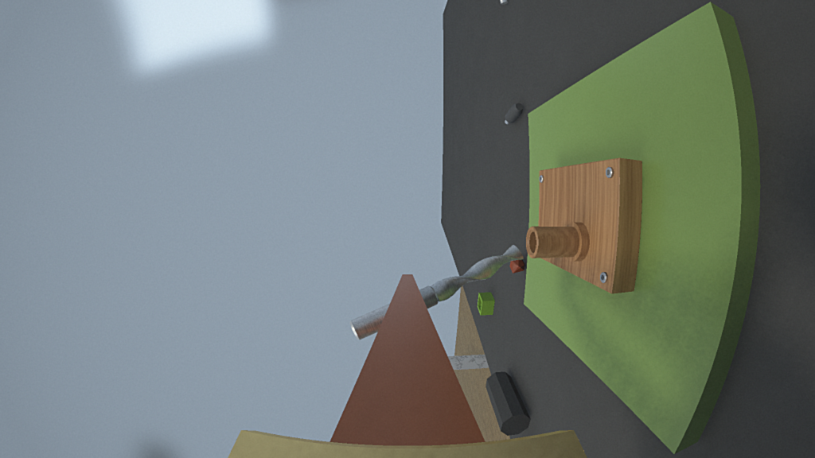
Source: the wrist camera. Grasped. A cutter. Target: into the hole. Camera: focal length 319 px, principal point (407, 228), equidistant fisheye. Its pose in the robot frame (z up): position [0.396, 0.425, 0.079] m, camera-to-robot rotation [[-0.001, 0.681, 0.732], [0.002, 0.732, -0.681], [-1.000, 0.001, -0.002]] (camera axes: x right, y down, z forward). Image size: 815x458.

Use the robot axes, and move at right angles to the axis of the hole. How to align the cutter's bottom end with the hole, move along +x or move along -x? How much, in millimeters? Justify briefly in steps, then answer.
Move down in the image ≈ -4.3 mm, along [0.64, 0.77, 0.00]
Move farther from the camera ≈ -6.9 mm, along [0.77, -0.64, 0.00]
x: -4.3 × 0.64 + -6.9 × 0.77 = -8.1 mm
=> 8.1 mm -x
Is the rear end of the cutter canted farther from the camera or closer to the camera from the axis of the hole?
closer
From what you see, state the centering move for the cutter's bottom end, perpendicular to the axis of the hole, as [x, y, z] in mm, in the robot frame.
[-8.1, 1.1, 0.0]
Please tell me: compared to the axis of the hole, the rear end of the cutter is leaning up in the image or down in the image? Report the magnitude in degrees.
22° down
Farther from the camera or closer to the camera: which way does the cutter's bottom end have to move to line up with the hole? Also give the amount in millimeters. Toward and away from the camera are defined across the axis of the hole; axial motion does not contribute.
6.9 mm closer
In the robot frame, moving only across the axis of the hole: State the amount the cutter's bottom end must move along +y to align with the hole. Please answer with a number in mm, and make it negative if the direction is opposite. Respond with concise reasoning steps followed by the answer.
Move down in the image ≈ -4.3 mm, along [0.64, 0.77, 0.00]
Move farther from the camera ≈ -6.9 mm, along [0.77, -0.64, 0.00]
y: -4.3 × 0.77 + -6.9 × -0.64 = 1.1 mm
=> 1.1
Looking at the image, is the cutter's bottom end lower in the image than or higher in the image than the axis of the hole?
lower
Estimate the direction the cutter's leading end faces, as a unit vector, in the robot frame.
[-0.07, -0.44, -0.90]
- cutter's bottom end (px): (517, 252)
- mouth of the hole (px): (531, 242)
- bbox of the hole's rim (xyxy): [527, 231, 535, 253]
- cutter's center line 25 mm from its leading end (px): (473, 274)
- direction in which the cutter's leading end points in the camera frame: [0.89, -0.37, 0.25]
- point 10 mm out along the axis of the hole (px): (510, 242)
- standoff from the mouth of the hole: 4.0 mm
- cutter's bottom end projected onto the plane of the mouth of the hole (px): (525, 251)
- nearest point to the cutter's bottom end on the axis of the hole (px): (523, 242)
